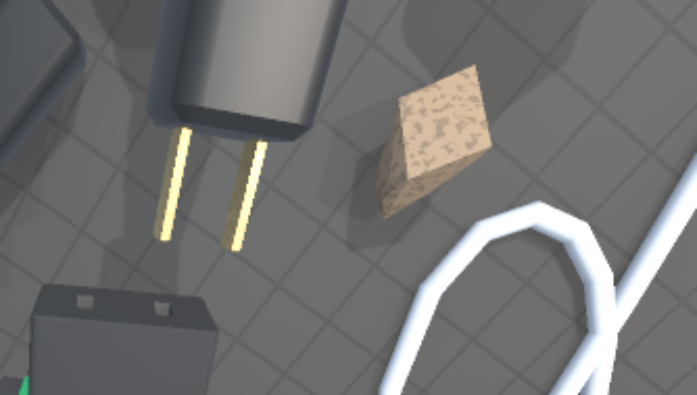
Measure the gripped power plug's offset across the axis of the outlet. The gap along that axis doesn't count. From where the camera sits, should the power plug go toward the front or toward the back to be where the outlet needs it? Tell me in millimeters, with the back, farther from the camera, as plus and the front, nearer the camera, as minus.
-16.6 mm
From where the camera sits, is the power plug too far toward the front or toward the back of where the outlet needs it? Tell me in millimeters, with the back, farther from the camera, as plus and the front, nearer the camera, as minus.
+16.6 mm
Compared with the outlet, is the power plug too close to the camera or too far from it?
Too far
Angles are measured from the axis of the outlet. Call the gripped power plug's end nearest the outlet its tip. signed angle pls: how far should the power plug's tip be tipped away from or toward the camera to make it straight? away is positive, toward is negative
+4°
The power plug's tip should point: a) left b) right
b
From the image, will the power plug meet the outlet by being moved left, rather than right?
Yes
